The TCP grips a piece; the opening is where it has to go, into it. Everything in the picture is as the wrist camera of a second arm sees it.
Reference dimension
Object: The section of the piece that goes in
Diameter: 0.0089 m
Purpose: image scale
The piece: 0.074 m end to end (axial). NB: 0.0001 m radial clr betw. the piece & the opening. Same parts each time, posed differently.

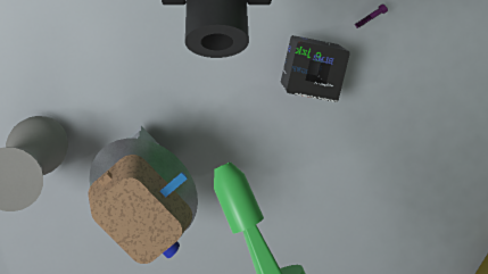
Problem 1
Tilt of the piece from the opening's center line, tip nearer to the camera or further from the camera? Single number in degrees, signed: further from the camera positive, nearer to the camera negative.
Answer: -18

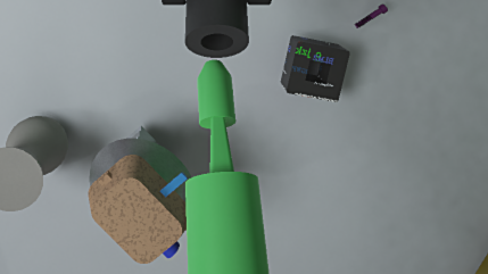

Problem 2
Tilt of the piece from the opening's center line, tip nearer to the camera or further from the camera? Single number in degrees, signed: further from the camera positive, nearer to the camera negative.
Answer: -1

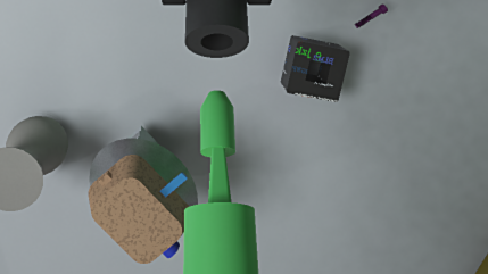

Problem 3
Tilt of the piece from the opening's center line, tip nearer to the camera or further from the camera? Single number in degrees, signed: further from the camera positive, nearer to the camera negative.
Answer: 0

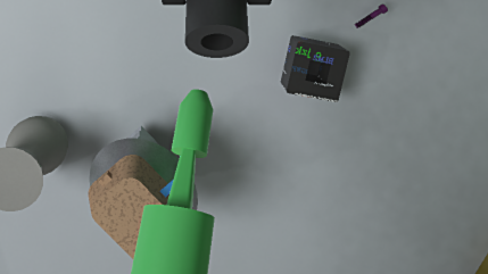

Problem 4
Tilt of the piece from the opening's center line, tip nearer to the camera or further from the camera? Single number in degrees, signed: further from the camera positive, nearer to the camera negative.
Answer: -3
